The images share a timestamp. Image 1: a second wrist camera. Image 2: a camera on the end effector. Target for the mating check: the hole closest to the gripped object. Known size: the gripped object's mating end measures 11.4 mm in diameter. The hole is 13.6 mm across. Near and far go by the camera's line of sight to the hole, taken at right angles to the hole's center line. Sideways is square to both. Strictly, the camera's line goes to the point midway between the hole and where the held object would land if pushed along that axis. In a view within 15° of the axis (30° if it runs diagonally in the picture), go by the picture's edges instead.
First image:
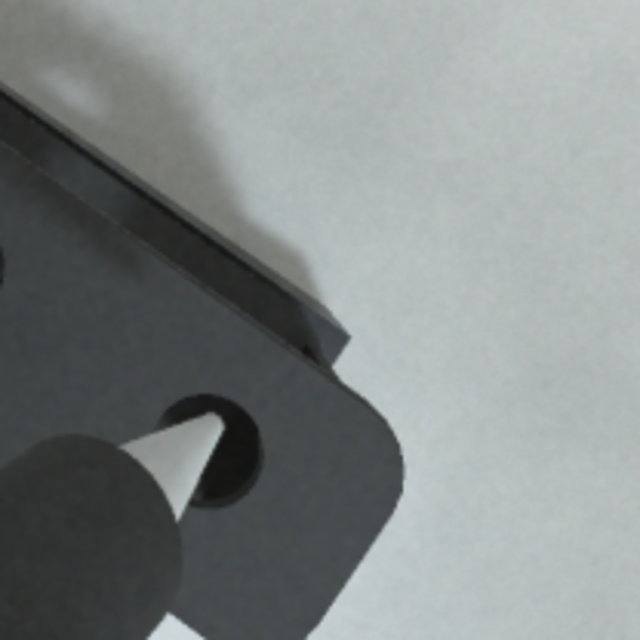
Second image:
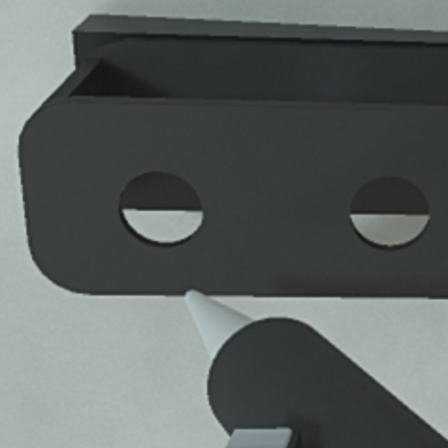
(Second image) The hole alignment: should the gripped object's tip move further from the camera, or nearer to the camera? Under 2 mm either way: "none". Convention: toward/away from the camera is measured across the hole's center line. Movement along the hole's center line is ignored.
Nearer

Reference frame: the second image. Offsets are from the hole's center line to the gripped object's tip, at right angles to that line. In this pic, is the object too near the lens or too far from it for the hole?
Too far

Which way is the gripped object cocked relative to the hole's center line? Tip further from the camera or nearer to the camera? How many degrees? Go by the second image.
Further, 18°

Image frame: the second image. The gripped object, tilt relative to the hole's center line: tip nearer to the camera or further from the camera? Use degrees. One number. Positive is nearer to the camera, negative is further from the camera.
-18

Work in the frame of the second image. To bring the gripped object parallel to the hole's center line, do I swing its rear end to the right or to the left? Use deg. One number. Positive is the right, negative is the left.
-17

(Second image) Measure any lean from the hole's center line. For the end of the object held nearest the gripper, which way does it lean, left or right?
right
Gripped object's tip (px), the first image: (212, 424)
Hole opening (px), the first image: (207, 451)
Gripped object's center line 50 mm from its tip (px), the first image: (49, 573)
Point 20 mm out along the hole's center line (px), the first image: (238, 525)
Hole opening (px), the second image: (160, 210)
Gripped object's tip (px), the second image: (192, 297)
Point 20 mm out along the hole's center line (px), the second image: (136, 258)
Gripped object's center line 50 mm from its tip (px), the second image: (294, 403)
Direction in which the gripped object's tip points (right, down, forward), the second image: [-0.47, -0.22, 0.85]
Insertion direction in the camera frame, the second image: [-0.08, -0.39, 0.92]
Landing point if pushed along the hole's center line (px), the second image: (210, 248)
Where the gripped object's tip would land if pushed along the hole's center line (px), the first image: (185, 365)
